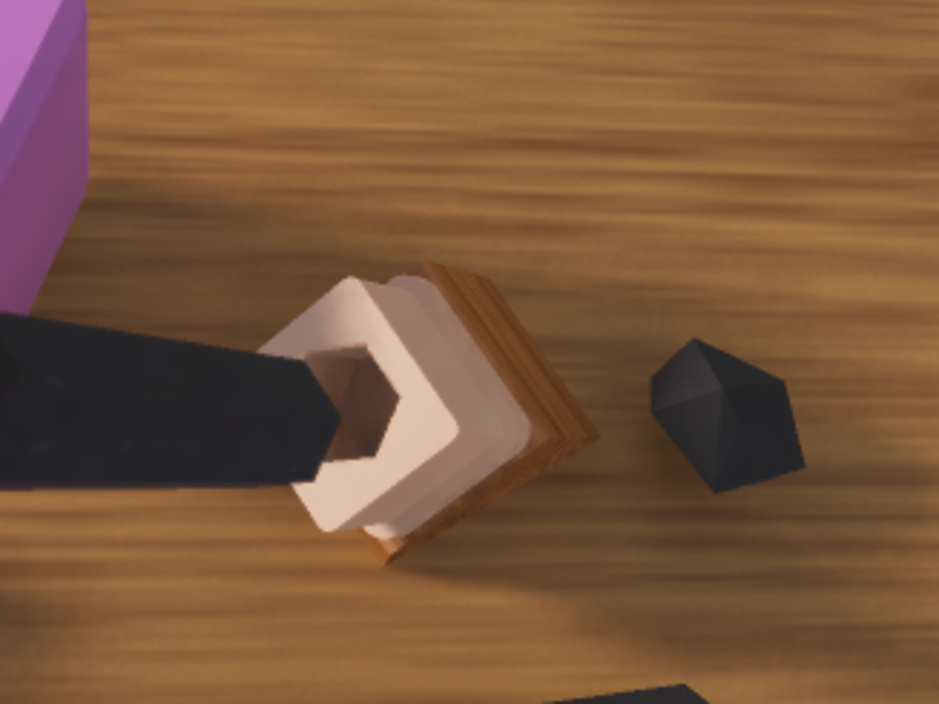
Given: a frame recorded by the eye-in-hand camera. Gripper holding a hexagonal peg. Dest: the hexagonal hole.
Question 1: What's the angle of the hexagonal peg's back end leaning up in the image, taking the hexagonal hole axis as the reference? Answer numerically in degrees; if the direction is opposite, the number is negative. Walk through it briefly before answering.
Tip at [280, 425]
50 mm back along its center line: [30, 406]
If it were straight, that would be at [33, 422]
The difference has a component of 15.0 px up in the image
At about 11.71 px/mm, that's 15.0 / 11.71 = 1.3 mm
Its back end leans asin(1.3 / 50) = 1° that way, so its tip points down in the image
So: +1

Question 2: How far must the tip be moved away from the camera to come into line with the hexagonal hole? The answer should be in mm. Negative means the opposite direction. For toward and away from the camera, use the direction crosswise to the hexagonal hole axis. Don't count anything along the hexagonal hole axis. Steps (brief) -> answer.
Tip at [280, 425], hexagonal hole at [339, 404]
Gap along the axis ≈ 22.1 mm
Pushed straight in, it lands at [355, 425]
Its miss has a component of 16.6 px toward the camera
Scale that way ≈ 7.32 px/mm
Offset = 16.6 / 7.32 = 2.3 mm
So: +2.3

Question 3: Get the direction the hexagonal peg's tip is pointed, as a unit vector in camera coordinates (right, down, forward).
[0.41, 0.04, 0.91]

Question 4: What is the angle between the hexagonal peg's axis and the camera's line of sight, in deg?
25

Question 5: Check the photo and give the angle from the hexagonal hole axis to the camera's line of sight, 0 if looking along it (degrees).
23

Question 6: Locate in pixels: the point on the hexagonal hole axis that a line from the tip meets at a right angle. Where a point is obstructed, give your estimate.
[263, 401]
